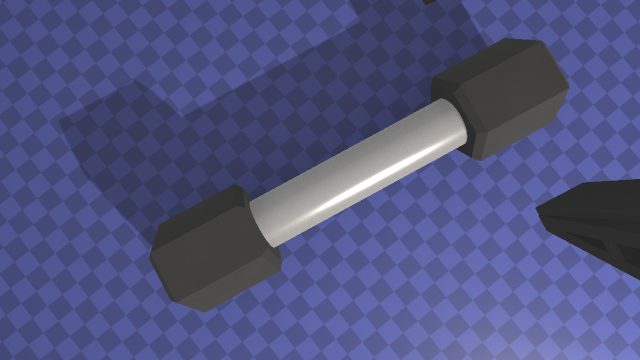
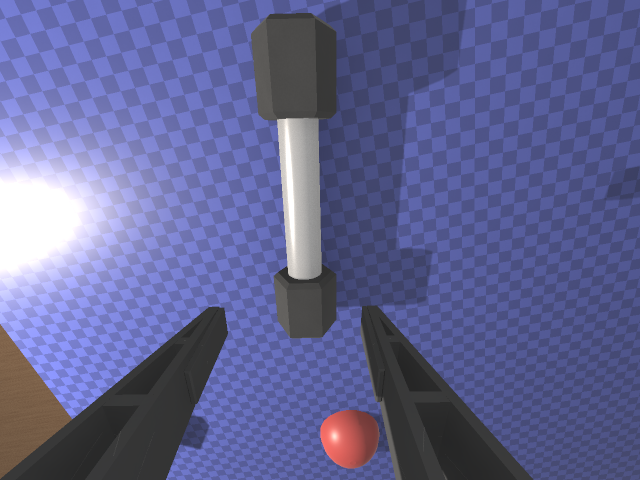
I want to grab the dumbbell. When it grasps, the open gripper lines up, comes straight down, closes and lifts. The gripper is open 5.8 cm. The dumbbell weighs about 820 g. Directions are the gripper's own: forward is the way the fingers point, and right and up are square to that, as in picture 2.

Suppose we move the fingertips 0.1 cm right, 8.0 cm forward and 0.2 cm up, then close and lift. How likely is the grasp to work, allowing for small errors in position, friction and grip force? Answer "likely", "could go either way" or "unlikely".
could go either way
